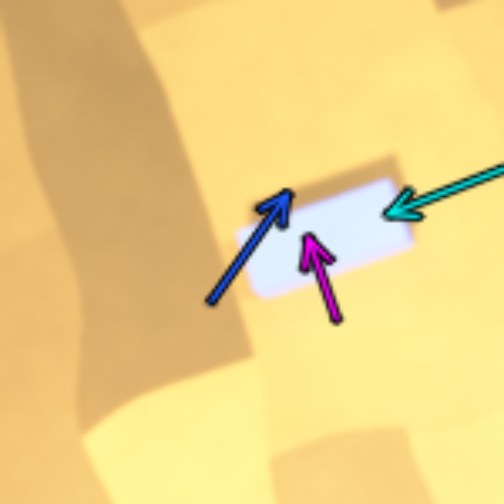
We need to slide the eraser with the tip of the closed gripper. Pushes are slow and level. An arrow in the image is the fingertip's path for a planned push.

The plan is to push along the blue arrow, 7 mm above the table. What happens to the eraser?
It slides, and turns clockwise by about 40° (seen from above).
